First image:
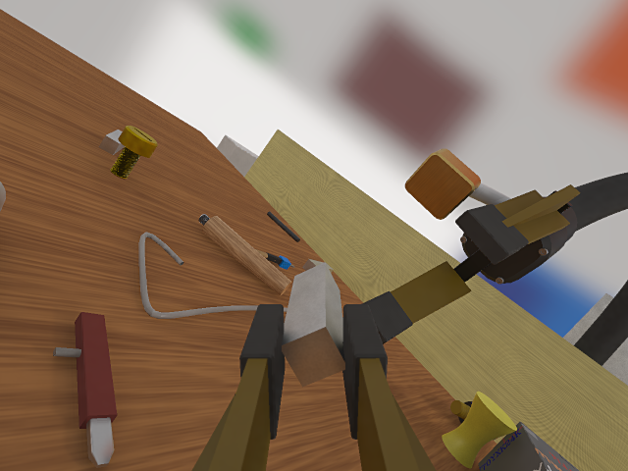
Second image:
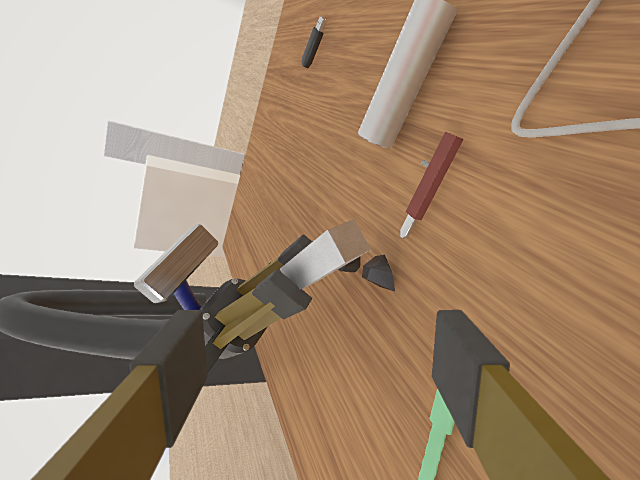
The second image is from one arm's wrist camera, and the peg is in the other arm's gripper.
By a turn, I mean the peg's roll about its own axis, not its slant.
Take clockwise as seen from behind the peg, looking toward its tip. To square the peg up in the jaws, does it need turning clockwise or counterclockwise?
Clockwise
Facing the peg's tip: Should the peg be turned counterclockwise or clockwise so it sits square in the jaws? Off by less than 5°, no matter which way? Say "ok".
Counterclockwise
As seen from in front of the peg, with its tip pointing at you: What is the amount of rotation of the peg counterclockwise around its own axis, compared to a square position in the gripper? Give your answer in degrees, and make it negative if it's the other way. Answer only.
-26.4
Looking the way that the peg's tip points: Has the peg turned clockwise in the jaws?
No
